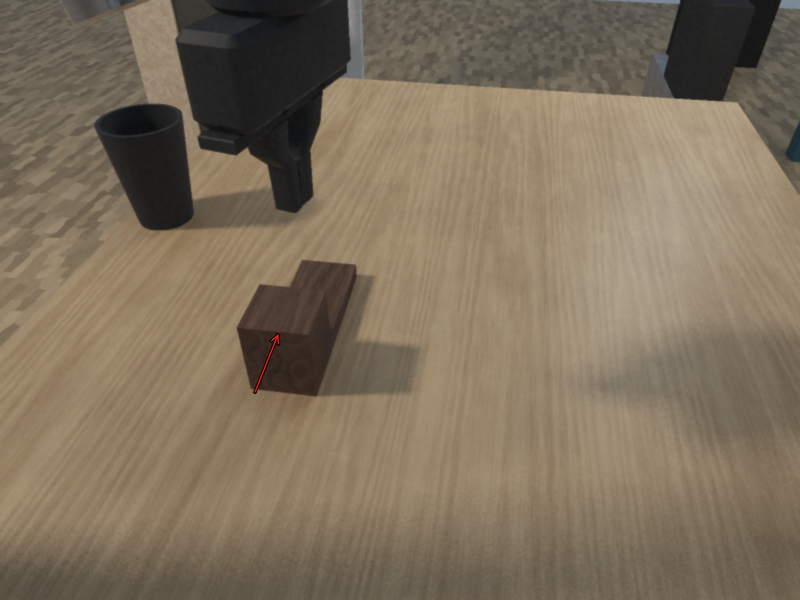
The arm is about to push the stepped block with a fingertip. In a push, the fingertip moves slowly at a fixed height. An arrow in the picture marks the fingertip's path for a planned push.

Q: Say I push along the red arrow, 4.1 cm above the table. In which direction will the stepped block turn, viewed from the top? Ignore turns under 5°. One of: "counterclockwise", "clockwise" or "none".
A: none
